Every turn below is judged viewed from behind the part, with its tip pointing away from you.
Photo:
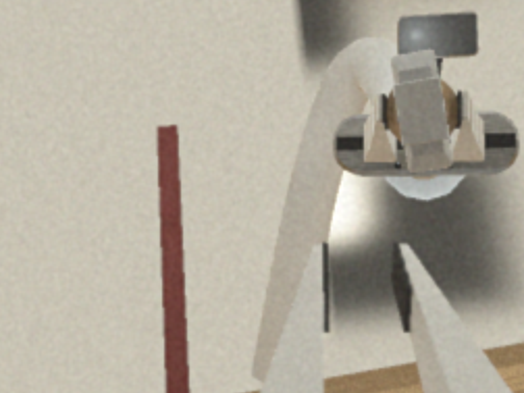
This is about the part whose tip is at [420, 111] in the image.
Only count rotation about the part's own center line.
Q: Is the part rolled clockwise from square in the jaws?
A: Yes
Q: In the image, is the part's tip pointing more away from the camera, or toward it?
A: Toward
